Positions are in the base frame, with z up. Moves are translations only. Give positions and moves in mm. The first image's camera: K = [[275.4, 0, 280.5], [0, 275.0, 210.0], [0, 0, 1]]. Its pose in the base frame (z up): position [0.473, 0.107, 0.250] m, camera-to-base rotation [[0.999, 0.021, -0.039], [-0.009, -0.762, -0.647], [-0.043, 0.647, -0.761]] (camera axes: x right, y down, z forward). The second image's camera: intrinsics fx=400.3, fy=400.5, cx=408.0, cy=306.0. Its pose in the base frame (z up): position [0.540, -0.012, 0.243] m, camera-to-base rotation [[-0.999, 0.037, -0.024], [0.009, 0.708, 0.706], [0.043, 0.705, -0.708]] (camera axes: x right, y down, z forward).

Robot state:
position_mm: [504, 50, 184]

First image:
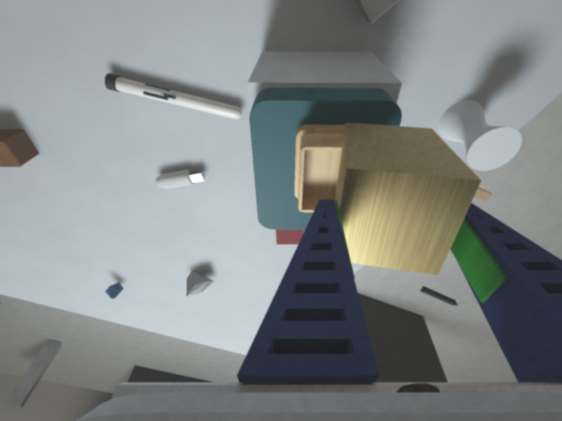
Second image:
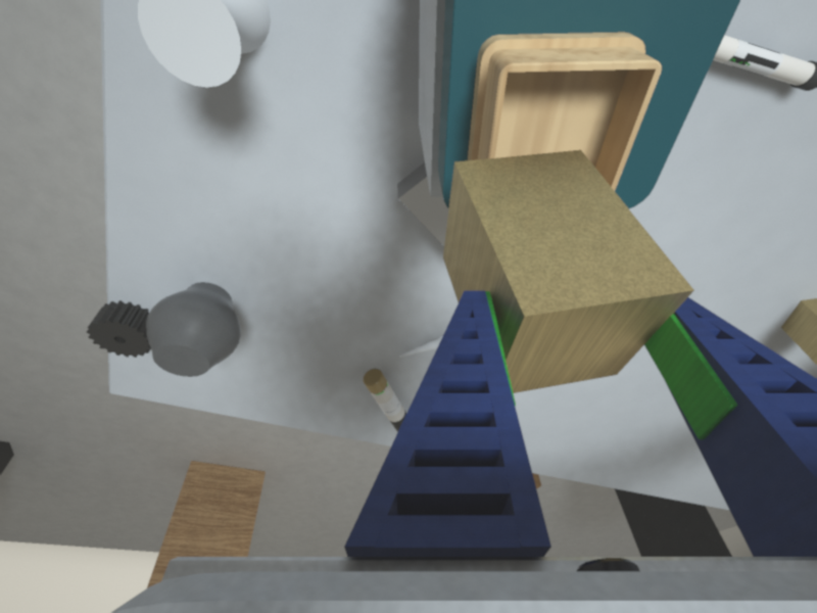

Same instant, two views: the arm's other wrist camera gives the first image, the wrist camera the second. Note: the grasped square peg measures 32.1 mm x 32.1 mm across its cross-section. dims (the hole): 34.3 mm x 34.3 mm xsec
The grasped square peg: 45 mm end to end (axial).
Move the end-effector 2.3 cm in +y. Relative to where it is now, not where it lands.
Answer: [0, 23, 0]

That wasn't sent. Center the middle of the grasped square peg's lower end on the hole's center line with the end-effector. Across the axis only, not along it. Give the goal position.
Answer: [490, 36, 184]
